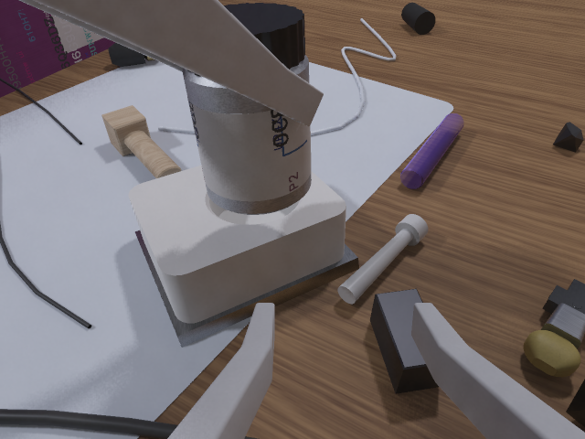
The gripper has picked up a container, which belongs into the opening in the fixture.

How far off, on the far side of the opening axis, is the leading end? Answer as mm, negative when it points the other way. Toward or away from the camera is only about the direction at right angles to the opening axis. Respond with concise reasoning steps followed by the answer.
Leading end at (259, 186), opening at (254, 193)
Gap along the axis ≈ 25.8 mm
Pushed straight in, it lands at (264, 235)
Its miss has a component of 42.9 px toward the camera
Scale that way ≈ 1.32 px/mm
Offset = 42.9 / 1.32 = 32.5 mm
So: -32.5
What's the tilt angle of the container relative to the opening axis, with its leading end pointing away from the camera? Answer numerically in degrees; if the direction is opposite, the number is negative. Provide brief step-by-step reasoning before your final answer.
Leading end at (259, 186)
50 mm back along its center line: (245, 57)
If it were straight, that would be at (245, 57)
The difference has a component of 0.2 px away from the camera
At about 1.01 px/mm, that's 0.2 / 1.01 = 0.2 mm
Its back end leans asin(0.2 / 50) = 0° that way
So: 0
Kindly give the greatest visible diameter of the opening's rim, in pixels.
92 px
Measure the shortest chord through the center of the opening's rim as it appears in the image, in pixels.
53 px
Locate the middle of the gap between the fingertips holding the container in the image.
(260, 88)
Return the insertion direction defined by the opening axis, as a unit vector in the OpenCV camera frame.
[0.05, 0.78, 0.63]
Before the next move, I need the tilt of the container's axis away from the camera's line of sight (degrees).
56°
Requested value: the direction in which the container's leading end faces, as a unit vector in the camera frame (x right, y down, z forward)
[0.05, 0.78, 0.62]
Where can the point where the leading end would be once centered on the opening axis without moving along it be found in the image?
(249, 146)
